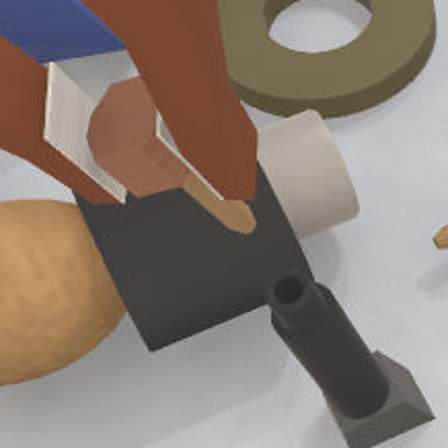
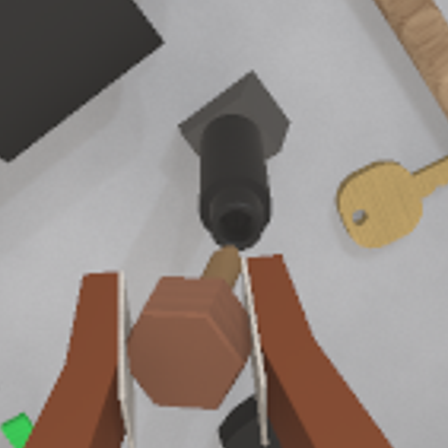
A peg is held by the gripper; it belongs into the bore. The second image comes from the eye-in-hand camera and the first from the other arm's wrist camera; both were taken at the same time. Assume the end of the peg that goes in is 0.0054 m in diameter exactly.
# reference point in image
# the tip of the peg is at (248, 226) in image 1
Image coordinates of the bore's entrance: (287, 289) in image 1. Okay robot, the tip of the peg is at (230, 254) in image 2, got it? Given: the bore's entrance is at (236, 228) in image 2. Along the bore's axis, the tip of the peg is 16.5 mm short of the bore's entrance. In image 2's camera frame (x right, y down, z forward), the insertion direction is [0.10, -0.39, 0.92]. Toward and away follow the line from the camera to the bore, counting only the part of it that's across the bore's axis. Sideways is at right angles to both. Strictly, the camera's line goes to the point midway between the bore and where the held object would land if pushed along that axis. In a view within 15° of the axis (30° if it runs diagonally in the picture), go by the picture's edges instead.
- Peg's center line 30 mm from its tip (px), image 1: (134, 124)
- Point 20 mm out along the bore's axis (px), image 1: (244, 229)
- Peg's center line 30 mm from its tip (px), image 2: (183, 354)
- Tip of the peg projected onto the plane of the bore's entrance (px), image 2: (228, 212)
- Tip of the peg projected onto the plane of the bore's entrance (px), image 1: (283, 275)
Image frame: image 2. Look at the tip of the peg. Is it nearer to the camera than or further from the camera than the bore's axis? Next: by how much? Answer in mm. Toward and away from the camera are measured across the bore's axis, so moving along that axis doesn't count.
Nearer, 3.1 mm
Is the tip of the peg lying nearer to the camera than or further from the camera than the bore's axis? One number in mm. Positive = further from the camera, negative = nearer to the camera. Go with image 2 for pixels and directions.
-3.1
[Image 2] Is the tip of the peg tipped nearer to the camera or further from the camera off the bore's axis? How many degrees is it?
Nearer, 1 degree
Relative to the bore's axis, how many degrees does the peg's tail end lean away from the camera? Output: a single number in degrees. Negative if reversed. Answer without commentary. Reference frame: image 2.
1
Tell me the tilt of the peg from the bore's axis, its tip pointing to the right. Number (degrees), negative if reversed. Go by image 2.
13
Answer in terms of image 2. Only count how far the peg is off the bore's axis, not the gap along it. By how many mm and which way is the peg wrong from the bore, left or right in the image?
1.3 mm left
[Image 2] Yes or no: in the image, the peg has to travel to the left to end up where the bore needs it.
No
